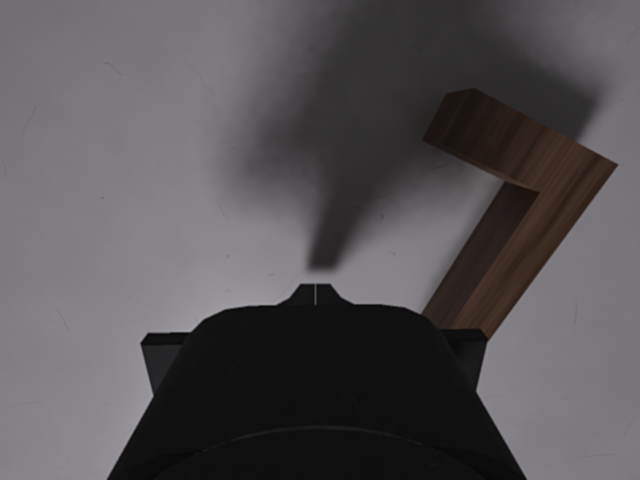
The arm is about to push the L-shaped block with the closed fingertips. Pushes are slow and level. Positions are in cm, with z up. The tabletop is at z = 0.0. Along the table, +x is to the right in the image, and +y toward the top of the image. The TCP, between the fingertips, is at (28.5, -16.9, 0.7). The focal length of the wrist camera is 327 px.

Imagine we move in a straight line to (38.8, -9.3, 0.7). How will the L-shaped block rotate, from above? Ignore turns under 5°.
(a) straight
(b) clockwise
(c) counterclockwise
b
